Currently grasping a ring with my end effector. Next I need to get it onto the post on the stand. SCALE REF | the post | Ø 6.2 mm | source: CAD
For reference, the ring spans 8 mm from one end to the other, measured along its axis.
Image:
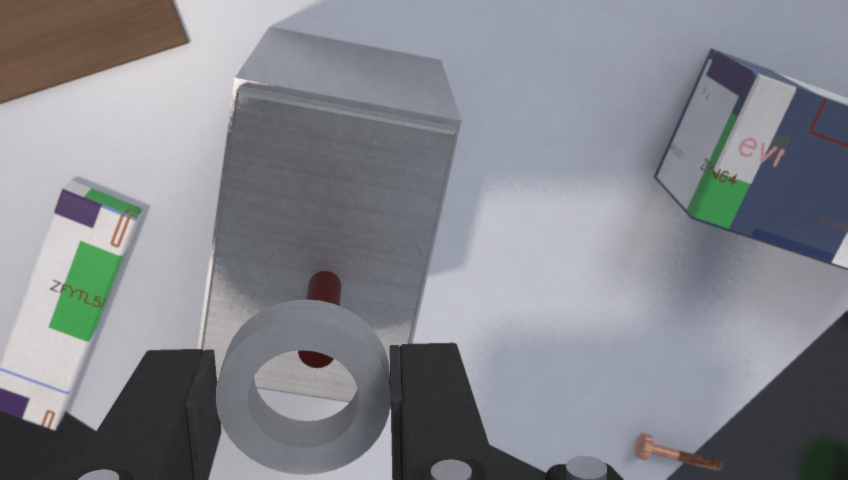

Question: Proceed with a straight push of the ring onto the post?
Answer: Yes. It's lined up and straight, so push it straight on.
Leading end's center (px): (307, 374)
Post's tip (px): (317, 351)
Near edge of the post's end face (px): (319, 334)
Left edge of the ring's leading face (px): (223, 365)
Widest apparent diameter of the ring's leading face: 166 px
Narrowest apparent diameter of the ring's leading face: 147 px
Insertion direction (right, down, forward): [-0.04, -0.35, 0.93]
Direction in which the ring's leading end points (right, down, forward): [-0.05, -0.34, 0.94]
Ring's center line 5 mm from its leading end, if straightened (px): (304, 391)
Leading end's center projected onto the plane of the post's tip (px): (310, 350)
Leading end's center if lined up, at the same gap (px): (314, 375)
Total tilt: 1°
